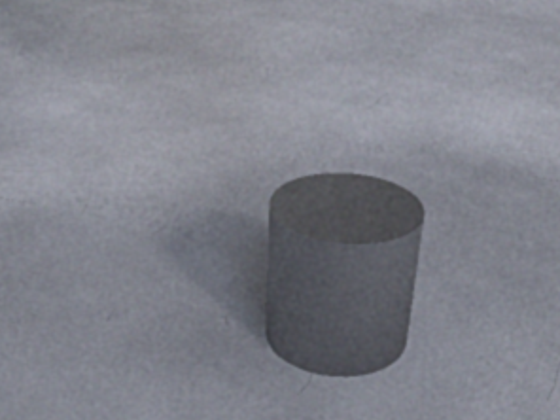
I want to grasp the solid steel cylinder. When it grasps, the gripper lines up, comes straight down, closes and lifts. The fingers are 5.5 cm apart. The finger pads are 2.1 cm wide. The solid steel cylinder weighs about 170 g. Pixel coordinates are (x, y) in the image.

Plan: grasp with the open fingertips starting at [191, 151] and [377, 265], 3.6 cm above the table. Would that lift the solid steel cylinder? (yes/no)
no
